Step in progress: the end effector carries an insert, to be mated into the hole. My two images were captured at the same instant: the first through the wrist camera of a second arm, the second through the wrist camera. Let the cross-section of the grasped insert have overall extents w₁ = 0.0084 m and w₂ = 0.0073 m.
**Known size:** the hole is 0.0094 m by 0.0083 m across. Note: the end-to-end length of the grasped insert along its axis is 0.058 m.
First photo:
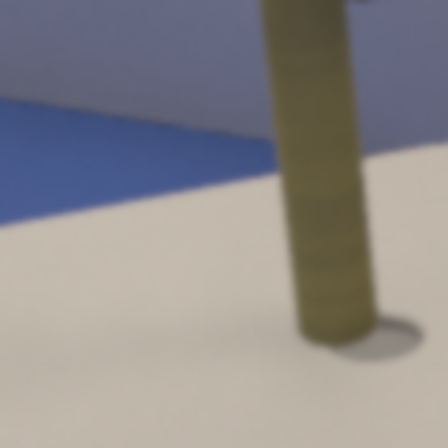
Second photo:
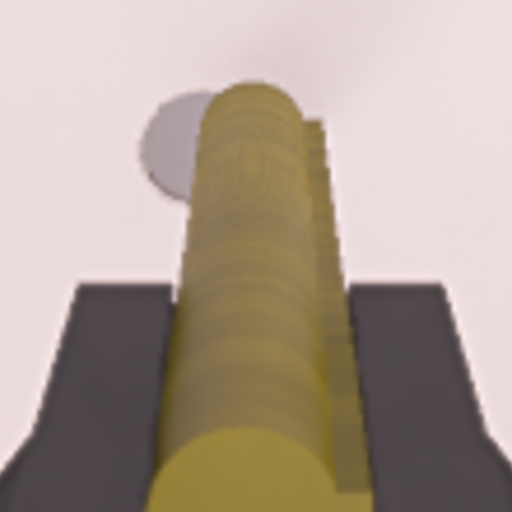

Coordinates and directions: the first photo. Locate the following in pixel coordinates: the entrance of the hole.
(375, 336)

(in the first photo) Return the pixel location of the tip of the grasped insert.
(338, 323)

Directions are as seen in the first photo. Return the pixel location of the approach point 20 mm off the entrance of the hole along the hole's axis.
(362, 126)

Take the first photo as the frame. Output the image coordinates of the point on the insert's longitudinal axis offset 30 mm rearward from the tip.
(305, 26)

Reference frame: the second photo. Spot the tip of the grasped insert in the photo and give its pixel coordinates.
(252, 132)

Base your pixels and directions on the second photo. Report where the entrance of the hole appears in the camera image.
(202, 151)

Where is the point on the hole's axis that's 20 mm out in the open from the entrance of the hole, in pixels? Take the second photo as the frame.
(221, 274)

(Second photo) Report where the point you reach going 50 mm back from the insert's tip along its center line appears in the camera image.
(245, 433)

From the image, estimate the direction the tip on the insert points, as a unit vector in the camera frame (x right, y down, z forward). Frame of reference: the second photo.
[-0.01, -0.16, 0.99]

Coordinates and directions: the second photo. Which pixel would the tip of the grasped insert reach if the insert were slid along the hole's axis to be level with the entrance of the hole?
(252, 129)

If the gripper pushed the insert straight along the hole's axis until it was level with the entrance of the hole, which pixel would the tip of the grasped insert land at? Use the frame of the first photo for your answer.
(338, 329)

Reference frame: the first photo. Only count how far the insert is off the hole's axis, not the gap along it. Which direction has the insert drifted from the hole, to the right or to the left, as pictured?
It has drifted to the left.

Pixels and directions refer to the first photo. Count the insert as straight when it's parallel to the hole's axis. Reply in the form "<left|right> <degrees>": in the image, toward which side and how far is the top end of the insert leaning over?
left 2

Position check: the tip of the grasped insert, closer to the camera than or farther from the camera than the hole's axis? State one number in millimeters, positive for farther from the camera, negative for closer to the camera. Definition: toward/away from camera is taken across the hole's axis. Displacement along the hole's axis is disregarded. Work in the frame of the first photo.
1.9

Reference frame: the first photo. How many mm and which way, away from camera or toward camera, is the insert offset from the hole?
1.9 mm away from the camera.

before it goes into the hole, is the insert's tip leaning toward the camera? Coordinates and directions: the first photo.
no

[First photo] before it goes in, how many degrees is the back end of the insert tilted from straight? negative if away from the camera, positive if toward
+8°

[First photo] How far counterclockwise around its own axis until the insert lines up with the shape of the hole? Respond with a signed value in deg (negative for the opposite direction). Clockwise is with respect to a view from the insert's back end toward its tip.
-23

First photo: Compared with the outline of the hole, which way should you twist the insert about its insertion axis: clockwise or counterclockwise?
Twist it clockwise.

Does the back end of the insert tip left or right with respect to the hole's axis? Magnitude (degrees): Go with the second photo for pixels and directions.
left, 4°

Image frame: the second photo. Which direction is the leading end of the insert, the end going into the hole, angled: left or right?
right
